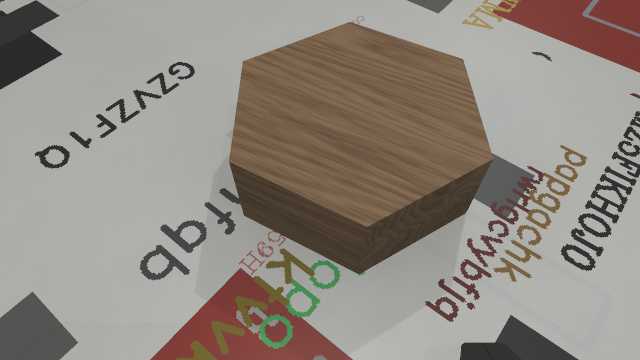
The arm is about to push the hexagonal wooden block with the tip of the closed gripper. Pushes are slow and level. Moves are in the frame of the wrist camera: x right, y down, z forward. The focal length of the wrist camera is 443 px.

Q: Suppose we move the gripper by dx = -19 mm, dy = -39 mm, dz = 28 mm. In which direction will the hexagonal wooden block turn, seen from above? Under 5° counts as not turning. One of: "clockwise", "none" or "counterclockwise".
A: none

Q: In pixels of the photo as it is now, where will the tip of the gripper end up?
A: (384, 185)

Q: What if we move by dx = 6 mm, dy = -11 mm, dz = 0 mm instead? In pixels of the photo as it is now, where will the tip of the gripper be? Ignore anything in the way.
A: (503, 304)

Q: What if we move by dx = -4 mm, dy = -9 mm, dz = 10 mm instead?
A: (448, 300)

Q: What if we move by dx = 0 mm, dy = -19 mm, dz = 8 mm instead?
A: (468, 264)

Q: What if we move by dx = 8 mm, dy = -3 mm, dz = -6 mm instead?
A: (524, 348)

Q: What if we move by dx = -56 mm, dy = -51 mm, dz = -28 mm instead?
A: (216, 118)
